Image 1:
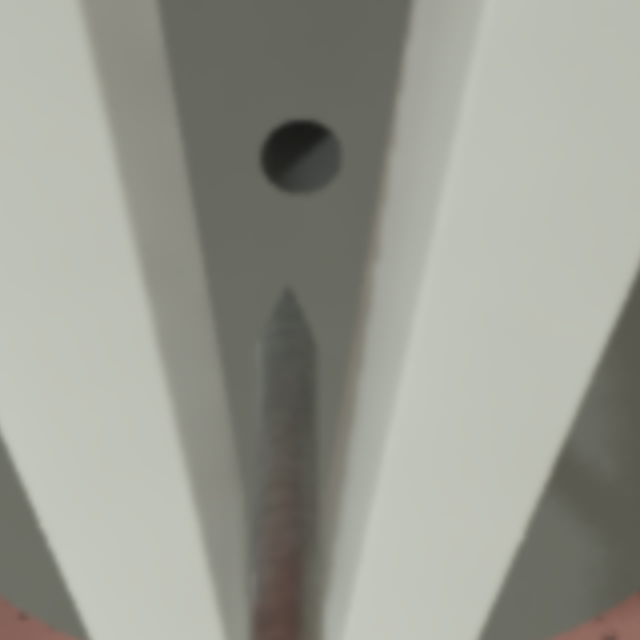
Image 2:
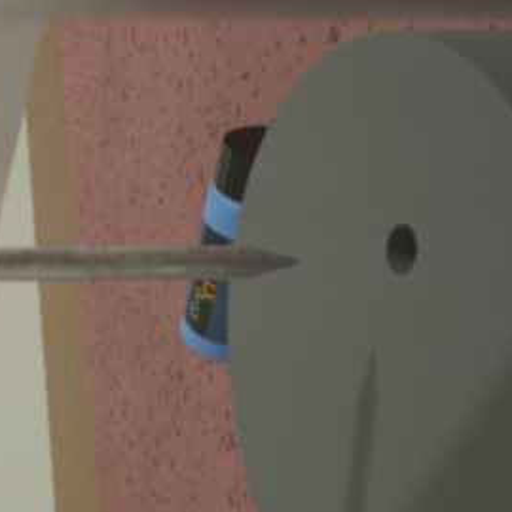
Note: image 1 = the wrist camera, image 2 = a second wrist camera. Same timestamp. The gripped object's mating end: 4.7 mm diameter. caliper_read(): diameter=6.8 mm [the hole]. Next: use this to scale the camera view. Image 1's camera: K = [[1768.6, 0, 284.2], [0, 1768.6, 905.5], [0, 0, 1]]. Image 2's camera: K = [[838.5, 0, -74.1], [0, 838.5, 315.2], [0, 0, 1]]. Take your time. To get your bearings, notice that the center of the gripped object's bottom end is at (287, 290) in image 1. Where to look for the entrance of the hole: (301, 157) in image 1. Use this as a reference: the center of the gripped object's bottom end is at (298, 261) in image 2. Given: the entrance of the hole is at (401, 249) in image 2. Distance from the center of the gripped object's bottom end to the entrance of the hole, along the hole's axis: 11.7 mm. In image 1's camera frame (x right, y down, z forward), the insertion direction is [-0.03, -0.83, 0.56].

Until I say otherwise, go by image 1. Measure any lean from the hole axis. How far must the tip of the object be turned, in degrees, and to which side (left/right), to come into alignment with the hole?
2 degrees, left
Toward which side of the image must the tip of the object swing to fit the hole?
Left
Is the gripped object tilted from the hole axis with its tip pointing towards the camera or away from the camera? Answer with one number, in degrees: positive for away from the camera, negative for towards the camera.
-1
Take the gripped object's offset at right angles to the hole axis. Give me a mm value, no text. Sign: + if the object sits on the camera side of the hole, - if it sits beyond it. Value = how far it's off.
-3.9
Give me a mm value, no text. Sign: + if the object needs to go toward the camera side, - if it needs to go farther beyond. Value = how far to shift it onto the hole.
3.9
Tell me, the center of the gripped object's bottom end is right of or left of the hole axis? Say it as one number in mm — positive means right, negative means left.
-1.7
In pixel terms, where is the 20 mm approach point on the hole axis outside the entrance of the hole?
(310, 315)
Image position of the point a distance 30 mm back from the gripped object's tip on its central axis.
(286, 566)
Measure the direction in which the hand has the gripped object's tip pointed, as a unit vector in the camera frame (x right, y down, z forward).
[0.00, -0.84, 0.54]
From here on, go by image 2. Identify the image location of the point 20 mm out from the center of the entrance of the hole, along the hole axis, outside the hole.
(249, 253)
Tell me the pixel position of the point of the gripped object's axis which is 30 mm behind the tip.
(76, 263)
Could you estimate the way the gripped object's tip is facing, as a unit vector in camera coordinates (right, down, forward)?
[1.00, -0.01, -0.01]
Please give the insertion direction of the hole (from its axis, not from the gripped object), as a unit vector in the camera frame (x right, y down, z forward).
[1.00, -0.03, 0.02]
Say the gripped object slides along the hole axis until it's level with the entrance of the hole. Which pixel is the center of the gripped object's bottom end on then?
(383, 259)
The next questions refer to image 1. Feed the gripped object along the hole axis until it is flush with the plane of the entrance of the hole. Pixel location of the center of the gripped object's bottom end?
(283, 201)
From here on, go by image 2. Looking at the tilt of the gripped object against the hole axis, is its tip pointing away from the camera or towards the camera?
Towards
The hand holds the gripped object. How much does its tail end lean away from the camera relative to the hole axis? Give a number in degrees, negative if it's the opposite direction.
2
